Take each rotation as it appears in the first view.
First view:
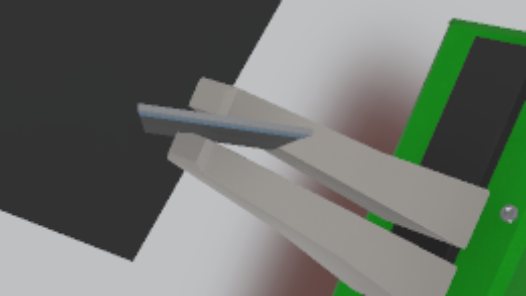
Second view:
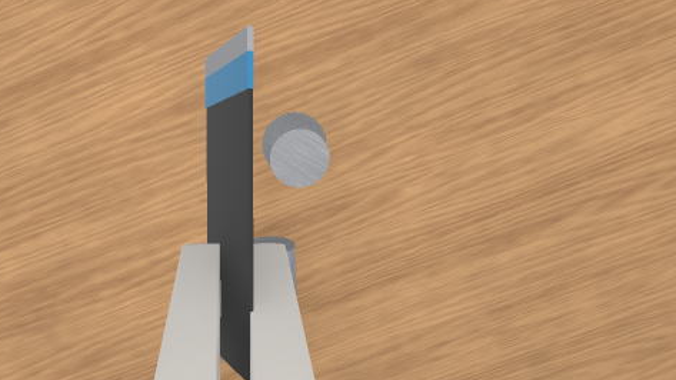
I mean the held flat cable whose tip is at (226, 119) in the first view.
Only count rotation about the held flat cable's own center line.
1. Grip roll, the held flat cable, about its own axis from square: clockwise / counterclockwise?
Counterclockwise
